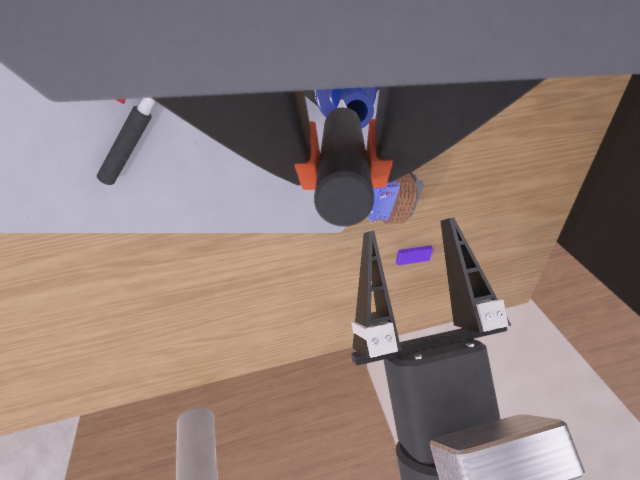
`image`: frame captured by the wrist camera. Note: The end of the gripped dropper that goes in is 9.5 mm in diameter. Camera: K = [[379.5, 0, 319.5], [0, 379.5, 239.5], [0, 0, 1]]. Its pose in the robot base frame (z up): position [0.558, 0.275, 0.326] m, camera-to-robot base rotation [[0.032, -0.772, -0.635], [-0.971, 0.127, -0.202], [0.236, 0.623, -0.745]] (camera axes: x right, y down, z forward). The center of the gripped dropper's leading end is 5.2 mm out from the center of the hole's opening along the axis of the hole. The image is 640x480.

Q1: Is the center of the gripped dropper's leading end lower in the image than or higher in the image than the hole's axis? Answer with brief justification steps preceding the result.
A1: Tip at [341, 101], hole at [356, 111]
Gap along the axis ≈ 5.2 mm
Pushed straight in, it lands at [341, 99]
Its miss has a component of 12.6 px up in the image
Scale that way ≈ 1.92 px/mm
Offset = 12.6 / 1.92 = 6.6 mm
Answer: higher
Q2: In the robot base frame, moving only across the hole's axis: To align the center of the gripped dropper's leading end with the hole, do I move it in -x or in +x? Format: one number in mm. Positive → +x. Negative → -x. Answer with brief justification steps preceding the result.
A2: Move right ≈ 8.6 mm, along [0.03, -0.98, 0.19]
Move down in the image ≈ 6.6 mm, along [-0.99, 0.01, 0.16]
x: 8.6 × 0.03 + 6.6 × -0.99 = -6.3 mm
Answer: -6.3
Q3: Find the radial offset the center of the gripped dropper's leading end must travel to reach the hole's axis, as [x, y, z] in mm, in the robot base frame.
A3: [-6.3, -8.4, 2.7]
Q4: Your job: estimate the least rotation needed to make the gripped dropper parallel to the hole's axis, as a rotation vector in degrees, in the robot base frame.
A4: [5, 0, -1]
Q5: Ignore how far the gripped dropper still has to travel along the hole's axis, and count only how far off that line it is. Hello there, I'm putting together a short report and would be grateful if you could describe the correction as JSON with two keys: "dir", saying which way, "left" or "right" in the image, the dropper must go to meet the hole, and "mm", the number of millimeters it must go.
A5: {"dir": "right", "mm": 8.6}
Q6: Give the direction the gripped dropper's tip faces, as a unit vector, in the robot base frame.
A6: [-0.15, -0.28, -0.95]
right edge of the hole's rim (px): [367, 111]
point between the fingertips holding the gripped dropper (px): [343, 169]
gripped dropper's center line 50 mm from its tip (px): [342, 125]
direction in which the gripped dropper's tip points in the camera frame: [0.05, -0.51, 0.86]
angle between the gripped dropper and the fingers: 44°
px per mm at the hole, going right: 1.8
